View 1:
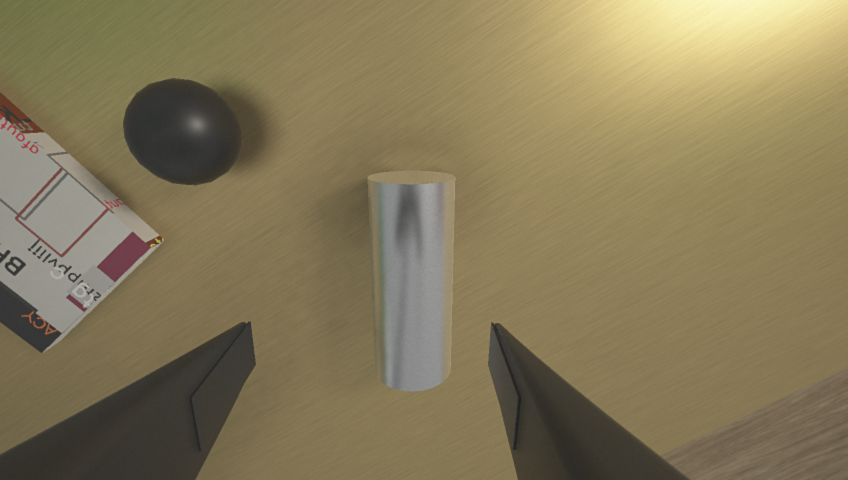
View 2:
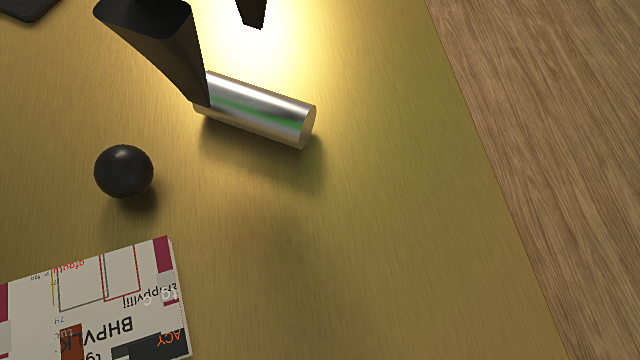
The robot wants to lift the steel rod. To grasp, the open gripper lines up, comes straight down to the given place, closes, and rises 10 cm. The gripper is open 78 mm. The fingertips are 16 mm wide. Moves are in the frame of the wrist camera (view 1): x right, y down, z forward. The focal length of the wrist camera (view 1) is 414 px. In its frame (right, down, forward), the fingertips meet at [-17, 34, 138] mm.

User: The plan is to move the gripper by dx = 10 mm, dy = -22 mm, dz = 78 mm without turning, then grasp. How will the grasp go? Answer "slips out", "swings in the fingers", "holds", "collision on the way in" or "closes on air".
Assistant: holds
